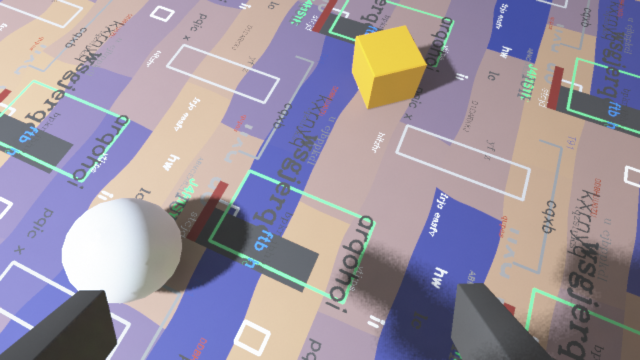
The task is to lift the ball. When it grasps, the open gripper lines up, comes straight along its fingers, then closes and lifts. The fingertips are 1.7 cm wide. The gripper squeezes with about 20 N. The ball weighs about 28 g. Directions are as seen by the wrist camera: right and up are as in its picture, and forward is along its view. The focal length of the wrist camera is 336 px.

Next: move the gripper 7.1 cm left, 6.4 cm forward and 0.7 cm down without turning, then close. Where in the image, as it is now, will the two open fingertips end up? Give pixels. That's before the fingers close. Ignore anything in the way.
(40, 273) and (236, 270)

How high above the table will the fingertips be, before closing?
1.6 cm

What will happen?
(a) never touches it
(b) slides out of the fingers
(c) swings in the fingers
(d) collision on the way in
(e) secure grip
e
